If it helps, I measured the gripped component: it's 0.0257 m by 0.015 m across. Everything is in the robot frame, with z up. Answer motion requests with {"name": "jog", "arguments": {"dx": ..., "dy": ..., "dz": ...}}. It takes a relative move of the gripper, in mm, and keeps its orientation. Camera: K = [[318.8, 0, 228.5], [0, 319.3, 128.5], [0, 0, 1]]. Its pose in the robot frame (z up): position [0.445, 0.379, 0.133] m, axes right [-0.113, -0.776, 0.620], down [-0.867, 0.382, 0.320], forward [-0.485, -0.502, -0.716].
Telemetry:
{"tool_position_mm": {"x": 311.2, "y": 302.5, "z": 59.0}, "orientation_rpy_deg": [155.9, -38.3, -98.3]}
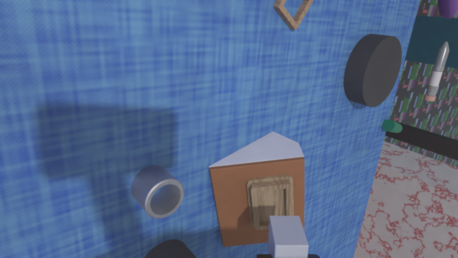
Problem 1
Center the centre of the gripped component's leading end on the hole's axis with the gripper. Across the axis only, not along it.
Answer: {"name": "jog", "arguments": {"dx": -3.2, "dy": 1.6, "dz": -1.2}}

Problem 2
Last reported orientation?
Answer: [155.9, -38.3, -98.3]
